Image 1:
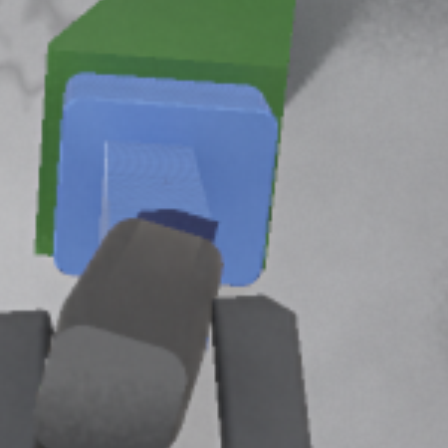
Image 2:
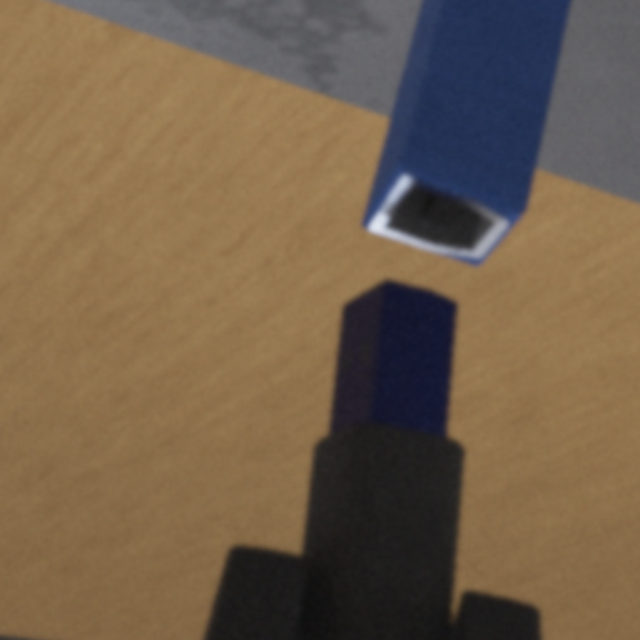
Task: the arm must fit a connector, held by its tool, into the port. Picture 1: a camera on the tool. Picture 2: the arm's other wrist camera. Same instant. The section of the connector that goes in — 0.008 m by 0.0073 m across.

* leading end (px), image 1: (169, 250)
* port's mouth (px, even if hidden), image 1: (159, 297)
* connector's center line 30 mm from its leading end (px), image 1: (128, 353)
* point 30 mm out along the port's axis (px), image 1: (177, 442)
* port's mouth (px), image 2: (440, 222)
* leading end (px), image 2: (403, 299)
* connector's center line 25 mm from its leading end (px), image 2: (373, 609)
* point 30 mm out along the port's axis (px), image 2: (352, 584)
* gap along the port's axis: 4 mm
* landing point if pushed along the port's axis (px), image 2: (415, 253)
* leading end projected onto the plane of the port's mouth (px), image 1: (166, 234)
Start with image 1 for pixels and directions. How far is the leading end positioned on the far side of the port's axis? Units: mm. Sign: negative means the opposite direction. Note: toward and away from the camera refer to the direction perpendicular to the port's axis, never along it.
-6
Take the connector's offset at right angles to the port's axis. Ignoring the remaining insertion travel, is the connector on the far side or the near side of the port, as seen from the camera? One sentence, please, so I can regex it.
It is on the near side.
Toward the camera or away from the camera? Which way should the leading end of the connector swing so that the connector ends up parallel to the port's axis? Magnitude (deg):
toward, 7 degrees
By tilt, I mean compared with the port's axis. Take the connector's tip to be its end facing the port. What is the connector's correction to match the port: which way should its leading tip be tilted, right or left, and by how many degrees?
Left, 8 degrees
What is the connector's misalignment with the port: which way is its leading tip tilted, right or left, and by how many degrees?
Right, 8 degrees
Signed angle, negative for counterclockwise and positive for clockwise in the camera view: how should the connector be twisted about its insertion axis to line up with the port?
-11°
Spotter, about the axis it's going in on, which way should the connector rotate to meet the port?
Counterclockwise
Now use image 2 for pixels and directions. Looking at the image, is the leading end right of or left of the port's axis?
left
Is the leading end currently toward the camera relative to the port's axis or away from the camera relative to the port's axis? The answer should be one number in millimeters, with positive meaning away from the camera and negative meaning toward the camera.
6
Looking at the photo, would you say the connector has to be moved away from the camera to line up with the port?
No
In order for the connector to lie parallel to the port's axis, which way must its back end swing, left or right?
left
